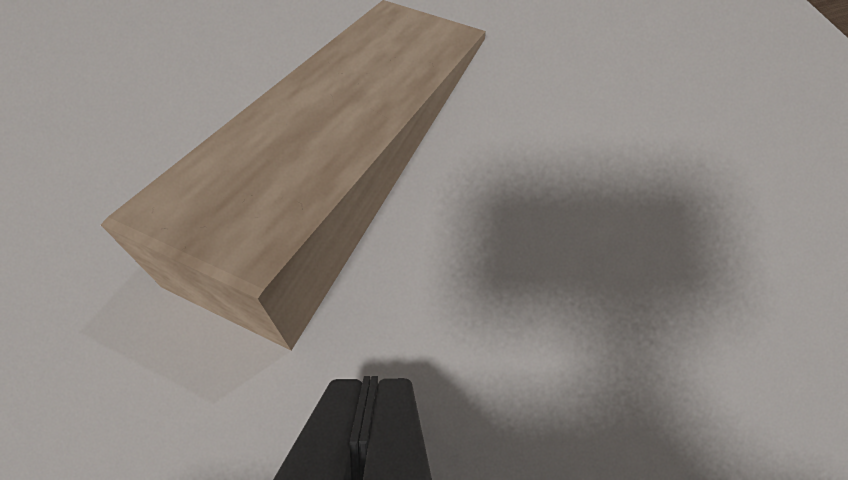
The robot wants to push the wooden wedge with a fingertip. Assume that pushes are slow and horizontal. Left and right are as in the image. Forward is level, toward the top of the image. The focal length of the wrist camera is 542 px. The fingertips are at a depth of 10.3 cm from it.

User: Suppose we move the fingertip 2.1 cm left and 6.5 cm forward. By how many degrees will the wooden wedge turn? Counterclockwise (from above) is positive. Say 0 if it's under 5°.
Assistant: -22

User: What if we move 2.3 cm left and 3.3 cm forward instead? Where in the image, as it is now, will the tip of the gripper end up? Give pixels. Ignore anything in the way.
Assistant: (276, 259)

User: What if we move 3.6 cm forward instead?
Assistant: (379, 247)

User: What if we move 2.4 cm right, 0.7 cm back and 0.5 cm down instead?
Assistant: (496, 455)
